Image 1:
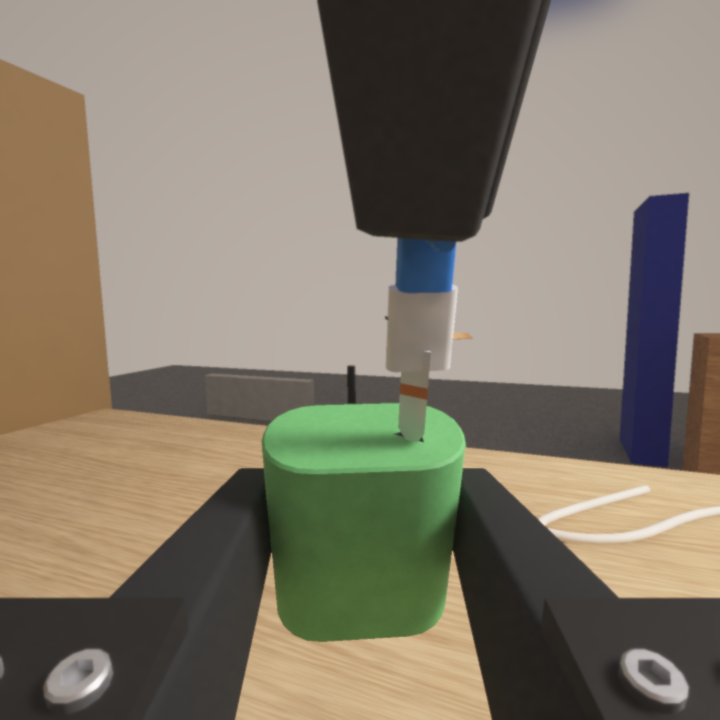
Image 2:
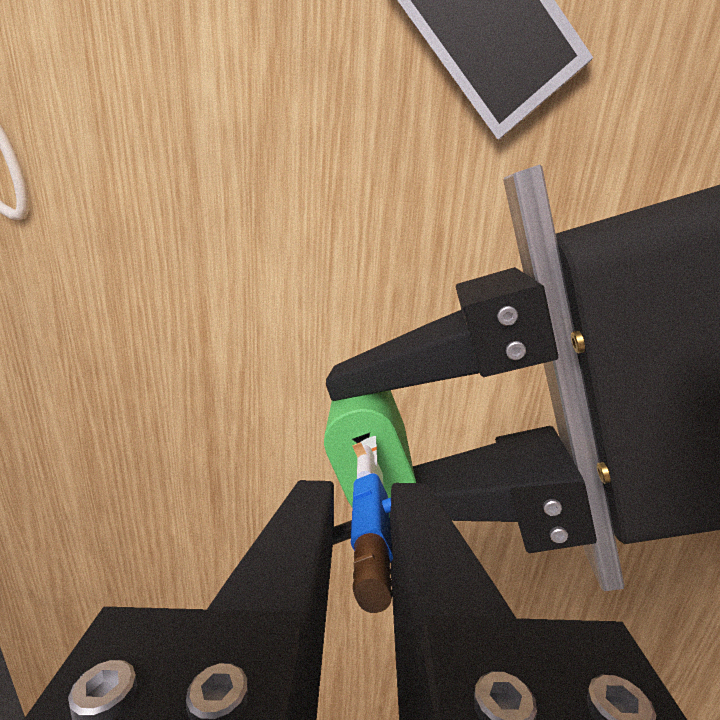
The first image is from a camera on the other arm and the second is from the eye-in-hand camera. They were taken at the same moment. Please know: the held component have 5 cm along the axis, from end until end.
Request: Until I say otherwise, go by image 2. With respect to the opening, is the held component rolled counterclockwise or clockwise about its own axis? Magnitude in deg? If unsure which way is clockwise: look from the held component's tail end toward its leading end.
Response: Counterclockwise, 2°
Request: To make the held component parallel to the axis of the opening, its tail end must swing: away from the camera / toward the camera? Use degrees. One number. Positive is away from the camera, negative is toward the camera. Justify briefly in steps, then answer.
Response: If it were straight, the held component would be seen about 25° from end-on
It's seen about 25° from end-on
Its tail end leans 25 - 25 = 0°
=> 0
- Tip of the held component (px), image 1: (412, 439)
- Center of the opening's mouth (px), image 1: (411, 433)
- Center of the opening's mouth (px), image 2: (362, 440)
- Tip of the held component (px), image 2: (369, 439)
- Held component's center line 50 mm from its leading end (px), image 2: (372, 595)
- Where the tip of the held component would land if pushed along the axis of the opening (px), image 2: (369, 439)
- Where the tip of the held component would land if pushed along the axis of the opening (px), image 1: (412, 440)
